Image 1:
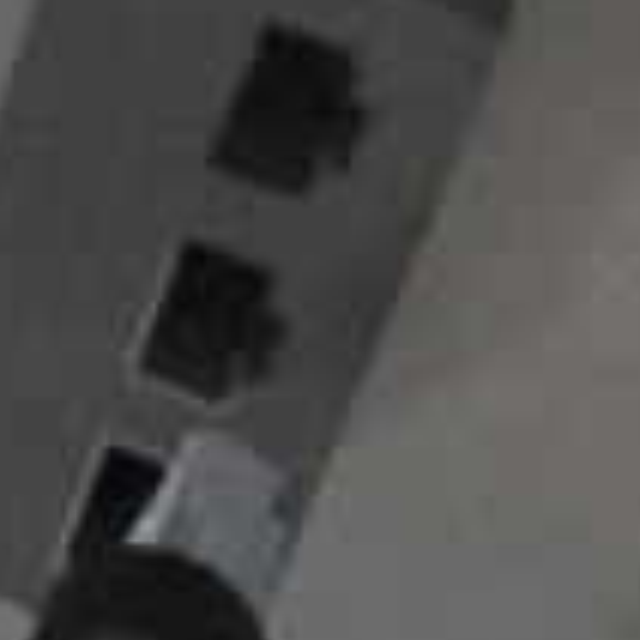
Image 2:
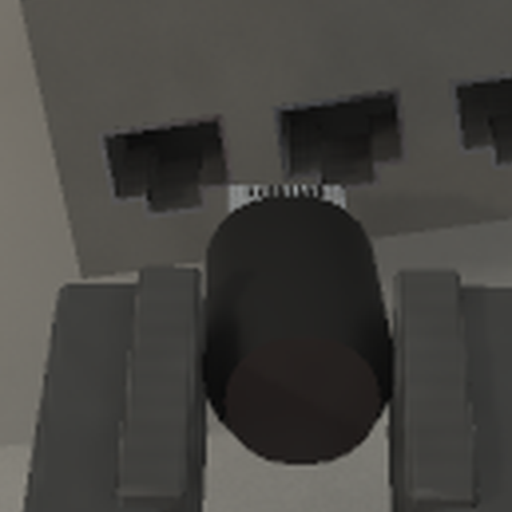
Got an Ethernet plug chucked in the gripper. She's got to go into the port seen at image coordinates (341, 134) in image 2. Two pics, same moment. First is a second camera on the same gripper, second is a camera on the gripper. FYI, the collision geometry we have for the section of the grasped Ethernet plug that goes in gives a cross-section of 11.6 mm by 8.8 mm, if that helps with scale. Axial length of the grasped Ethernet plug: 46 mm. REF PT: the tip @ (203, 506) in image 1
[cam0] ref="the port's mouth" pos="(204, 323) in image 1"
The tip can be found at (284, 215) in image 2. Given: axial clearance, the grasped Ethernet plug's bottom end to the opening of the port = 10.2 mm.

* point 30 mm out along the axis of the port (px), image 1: (117, 617)
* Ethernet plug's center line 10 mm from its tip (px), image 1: (170, 600)
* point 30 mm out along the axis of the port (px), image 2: (348, 248)
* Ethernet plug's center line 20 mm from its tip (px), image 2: (291, 284)
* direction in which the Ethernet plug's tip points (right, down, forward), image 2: [-0.05, -0.35, 0.93]
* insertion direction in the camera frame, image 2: [-0.01, -0.42, 0.91]
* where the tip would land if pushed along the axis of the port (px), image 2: (285, 178)
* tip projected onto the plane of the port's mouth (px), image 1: (226, 415)
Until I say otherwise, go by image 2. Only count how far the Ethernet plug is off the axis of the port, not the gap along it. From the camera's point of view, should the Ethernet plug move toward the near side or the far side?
Toward the near side.
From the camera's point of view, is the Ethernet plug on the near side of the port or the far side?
The far side.
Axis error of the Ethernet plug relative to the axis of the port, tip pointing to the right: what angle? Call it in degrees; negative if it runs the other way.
-2
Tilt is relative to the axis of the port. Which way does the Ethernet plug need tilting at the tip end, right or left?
Right
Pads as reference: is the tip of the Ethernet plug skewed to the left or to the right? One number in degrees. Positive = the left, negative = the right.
2
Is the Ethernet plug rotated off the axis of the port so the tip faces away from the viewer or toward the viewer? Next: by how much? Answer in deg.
4 degrees away
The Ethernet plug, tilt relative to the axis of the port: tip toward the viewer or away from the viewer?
away
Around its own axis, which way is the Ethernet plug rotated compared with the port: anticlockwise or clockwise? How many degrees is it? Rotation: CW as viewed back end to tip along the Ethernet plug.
9 degrees clockwise
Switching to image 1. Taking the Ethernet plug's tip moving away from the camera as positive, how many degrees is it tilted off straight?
3°
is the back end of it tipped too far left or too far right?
left
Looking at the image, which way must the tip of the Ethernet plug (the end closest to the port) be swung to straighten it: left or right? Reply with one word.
left
